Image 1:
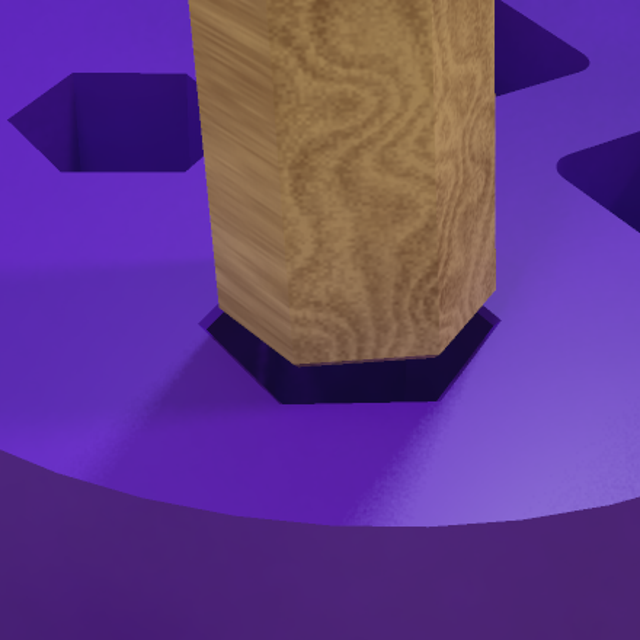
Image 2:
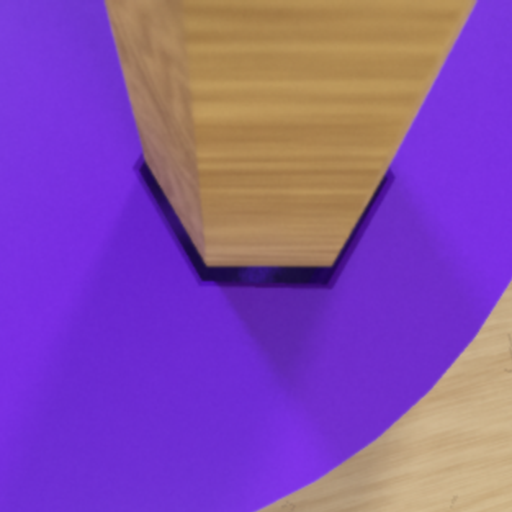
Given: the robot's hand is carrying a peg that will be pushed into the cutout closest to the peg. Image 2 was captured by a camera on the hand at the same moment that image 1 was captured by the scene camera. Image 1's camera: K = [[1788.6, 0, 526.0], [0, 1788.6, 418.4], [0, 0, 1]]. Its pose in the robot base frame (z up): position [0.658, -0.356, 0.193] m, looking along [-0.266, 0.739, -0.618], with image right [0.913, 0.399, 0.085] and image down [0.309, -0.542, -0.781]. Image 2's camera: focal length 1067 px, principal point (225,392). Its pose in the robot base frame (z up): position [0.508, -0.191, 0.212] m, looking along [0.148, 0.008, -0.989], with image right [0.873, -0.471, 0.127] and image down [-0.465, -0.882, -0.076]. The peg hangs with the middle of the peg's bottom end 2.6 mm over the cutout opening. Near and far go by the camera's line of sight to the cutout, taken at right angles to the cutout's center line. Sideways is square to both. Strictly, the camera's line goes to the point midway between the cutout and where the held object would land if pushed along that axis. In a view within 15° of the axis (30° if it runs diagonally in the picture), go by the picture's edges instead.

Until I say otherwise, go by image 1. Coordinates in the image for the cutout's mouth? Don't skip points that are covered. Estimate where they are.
(351,322)
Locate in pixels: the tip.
(359,305)
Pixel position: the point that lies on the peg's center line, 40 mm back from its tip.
(345,51)
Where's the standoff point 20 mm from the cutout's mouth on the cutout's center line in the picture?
(355,208)
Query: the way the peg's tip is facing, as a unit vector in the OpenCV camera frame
[-0.01, 0.84, 0.54]
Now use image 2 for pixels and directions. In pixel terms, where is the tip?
(268,161)
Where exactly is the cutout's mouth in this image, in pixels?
(266,173)
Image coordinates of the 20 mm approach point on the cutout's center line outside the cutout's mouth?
(287,136)
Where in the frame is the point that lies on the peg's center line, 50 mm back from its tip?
(285,41)
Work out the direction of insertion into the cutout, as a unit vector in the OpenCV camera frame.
[-0.13, 0.08, 0.99]
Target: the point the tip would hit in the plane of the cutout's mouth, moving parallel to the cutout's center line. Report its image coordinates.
(266,166)
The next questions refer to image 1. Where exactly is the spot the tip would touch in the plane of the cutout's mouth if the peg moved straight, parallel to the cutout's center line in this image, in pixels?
(358,319)
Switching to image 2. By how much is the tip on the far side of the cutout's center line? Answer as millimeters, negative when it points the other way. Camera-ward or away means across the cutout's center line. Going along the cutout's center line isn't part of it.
1.1
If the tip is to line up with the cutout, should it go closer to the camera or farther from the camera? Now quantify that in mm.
closer, 1.1 mm
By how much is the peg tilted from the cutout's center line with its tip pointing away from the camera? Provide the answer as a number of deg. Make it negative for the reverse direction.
4
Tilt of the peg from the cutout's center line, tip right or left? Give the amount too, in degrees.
right, 6 deg
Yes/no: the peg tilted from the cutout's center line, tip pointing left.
no
